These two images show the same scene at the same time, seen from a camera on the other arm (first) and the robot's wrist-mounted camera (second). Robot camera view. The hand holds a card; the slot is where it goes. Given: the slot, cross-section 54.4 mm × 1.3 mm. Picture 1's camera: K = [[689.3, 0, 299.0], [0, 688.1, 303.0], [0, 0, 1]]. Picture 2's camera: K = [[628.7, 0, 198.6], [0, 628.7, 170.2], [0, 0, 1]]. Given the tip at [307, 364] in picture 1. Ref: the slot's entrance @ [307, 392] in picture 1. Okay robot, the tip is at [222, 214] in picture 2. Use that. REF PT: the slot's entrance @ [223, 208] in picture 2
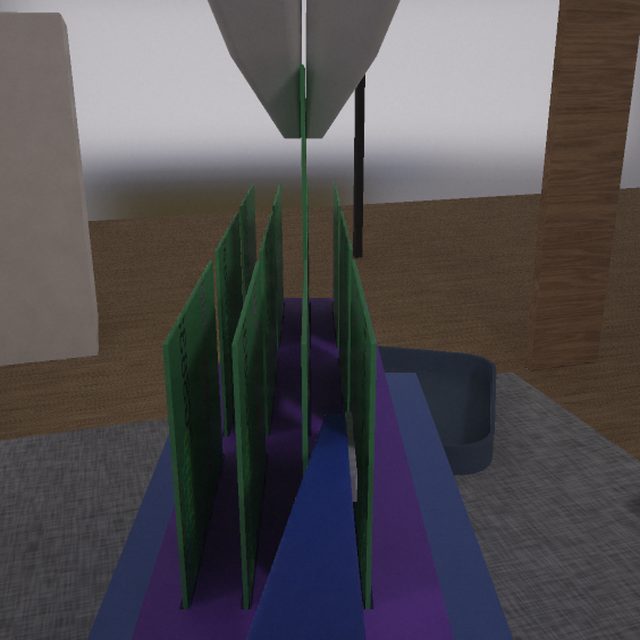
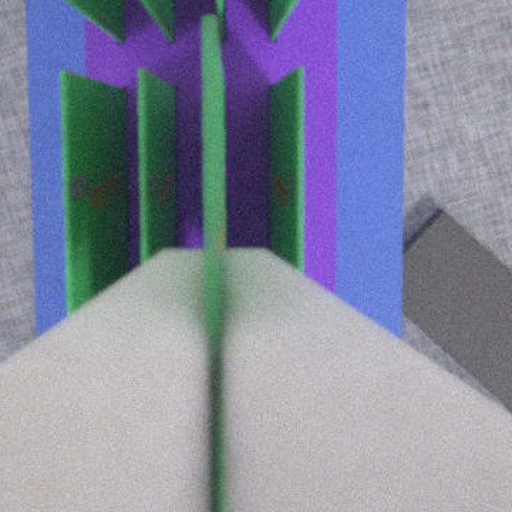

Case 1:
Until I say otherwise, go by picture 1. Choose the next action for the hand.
It's lined up and straight, so guide it straight in.
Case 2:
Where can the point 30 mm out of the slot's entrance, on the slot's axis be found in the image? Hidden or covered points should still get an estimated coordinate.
[307, 299]
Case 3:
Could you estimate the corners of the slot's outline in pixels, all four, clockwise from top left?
[306, 359], [309, 359], [310, 433], [305, 433]
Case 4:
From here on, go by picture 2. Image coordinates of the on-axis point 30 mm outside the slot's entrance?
[222, 232]
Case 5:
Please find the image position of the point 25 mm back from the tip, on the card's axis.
[221, 236]
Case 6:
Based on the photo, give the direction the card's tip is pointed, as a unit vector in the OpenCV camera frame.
[0.05, -0.08, 1.00]
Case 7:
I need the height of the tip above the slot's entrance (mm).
9
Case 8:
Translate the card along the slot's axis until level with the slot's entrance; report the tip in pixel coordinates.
[223, 208]
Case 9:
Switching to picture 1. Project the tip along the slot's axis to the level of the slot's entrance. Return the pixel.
[307, 392]
